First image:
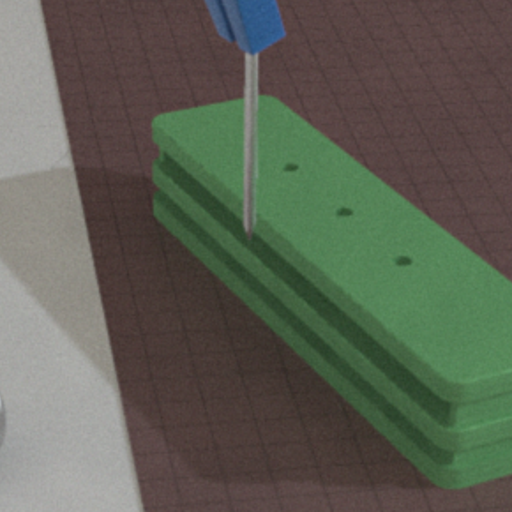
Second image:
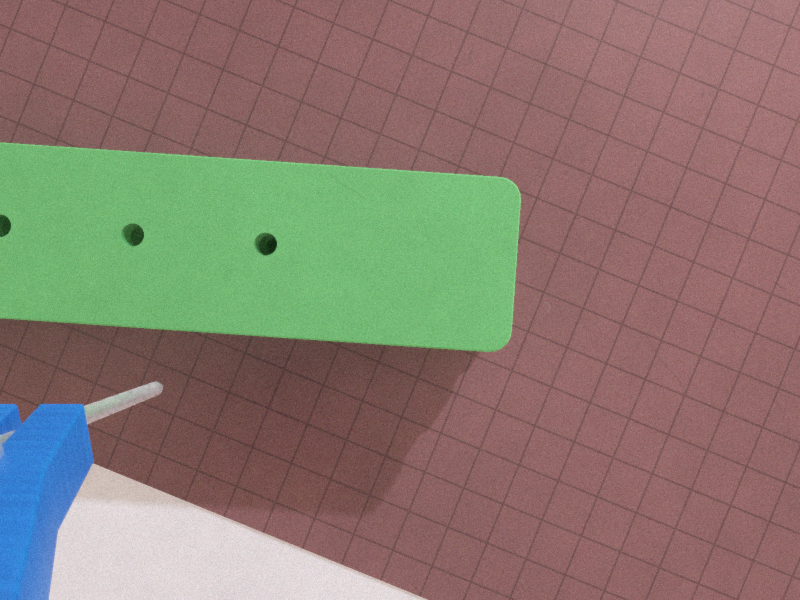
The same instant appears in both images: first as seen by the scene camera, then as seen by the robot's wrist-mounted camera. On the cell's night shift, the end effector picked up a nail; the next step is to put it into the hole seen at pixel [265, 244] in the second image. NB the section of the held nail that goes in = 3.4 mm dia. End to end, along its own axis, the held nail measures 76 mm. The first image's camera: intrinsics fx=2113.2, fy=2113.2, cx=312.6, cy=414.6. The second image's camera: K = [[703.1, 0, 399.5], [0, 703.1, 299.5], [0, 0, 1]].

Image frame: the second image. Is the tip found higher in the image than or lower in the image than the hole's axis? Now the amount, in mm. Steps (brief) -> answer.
Tip at (162, 385), hole at (265, 244)
Gap along the axis ≈ 4.7 mm
Pushed straight in, it lands at (168, 383)
Its miss has a component of 139.5 px toward the bottom of the picture
Scale that way ≈ 3.98 px/mm
Offset = 139.5 / 3.98 = 35.1 mm
Answer: 35.1 mm lower

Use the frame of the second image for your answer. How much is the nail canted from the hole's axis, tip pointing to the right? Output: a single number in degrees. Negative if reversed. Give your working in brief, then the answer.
Tip at (162, 385)
30 mm back along its center line: (112, 404)
If it were straight, that would be at (112, 404)
The difference has a component of 0.0 px to the right
At about 4.95 px/mm, that's 0.0 / 4.95 = 0.0 mm
Its back end leans asin(0.0 / 30) = 0° that way
Answer: 0

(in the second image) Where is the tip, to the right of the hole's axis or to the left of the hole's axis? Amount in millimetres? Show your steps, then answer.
Tip at (162, 385), hole at (265, 244)
Gap along the axis ≈ 4.7 mm
Pushed straight in, it lands at (168, 383)
Its miss has a component of 96.9 px to the left
Scale that way ≈ 3.98 px/mm
Offset = 96.9 / 3.98 = 24.3 mm
Answer: 24.3 mm left
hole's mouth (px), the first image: (402, 260)
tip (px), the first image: (249, 239)
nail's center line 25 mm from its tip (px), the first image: (250, 157)
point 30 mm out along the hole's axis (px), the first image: (407, 162)
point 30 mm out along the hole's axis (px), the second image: (238, 233)
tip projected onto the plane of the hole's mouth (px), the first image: (249, 254)
